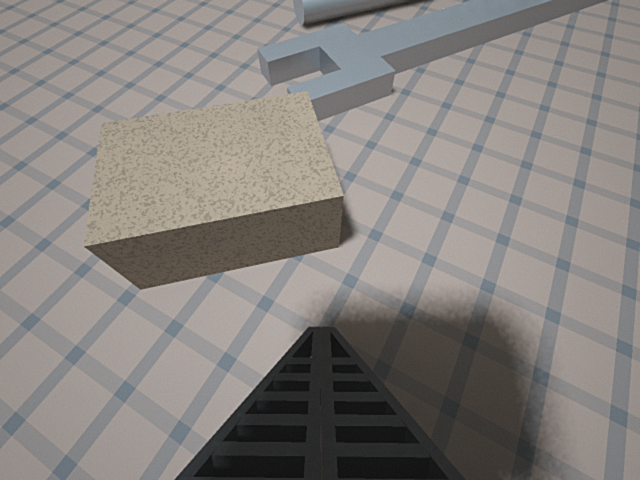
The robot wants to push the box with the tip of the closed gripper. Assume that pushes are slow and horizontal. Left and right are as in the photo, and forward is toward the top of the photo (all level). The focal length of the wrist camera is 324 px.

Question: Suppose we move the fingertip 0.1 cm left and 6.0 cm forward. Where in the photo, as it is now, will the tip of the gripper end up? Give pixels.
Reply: (317, 167)

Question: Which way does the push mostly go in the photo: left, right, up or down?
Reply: up

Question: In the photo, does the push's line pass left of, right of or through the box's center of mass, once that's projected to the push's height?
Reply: Right of it

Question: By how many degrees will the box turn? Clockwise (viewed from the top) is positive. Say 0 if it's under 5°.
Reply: -38

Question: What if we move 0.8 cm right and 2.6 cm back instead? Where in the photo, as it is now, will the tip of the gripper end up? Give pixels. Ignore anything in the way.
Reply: (354, 449)

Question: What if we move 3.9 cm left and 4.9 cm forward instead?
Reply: (208, 193)

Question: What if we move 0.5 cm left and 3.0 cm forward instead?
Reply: (305, 238)

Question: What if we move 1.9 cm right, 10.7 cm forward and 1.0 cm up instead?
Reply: (366, 64)
